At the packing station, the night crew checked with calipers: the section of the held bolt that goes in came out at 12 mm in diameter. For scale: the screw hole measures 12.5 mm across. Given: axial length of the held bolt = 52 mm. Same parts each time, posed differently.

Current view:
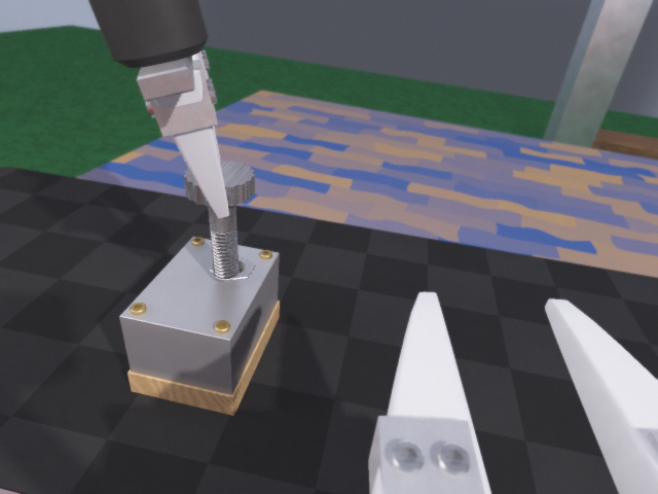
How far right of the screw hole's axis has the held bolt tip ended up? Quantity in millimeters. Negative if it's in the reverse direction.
-3.2
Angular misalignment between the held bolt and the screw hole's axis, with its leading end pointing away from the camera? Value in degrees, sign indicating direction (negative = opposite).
0
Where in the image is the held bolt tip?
(226, 273)

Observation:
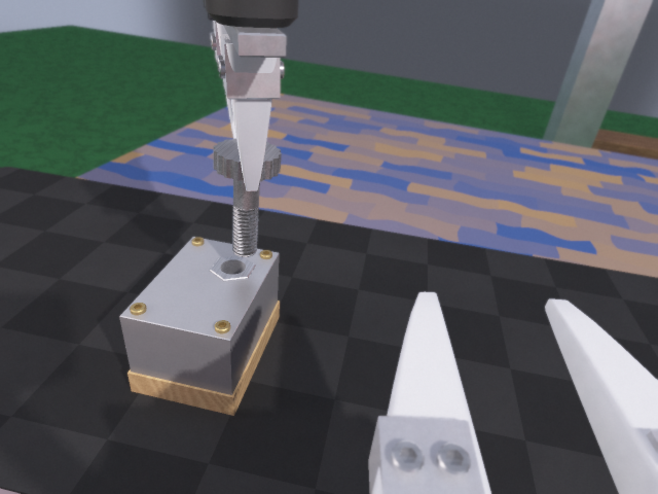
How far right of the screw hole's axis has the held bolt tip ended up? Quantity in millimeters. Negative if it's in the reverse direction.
5.8
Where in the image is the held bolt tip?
(244, 251)

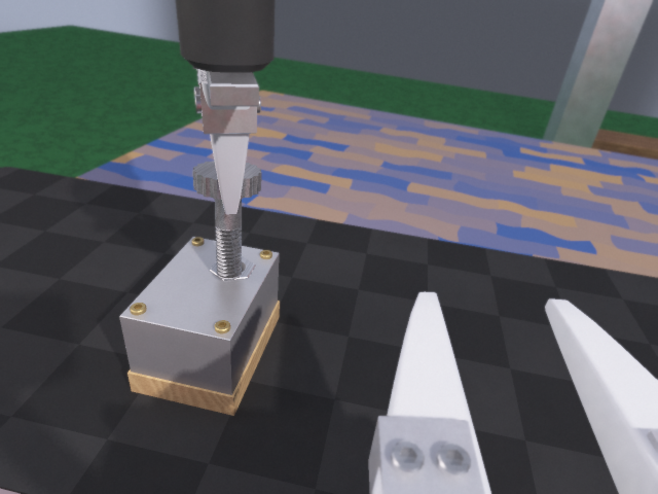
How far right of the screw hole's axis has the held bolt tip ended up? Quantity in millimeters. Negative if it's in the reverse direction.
-2.0
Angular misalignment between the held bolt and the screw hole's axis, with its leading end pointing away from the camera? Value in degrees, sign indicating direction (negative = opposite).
-6
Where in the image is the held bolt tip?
(229, 274)

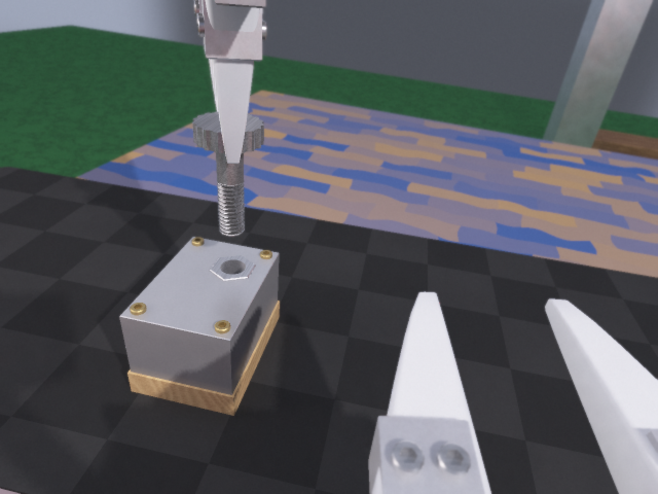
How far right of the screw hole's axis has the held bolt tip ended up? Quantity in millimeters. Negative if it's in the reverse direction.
0.0
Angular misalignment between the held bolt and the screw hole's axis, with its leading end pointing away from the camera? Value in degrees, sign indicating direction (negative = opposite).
0
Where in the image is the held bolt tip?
(231, 230)
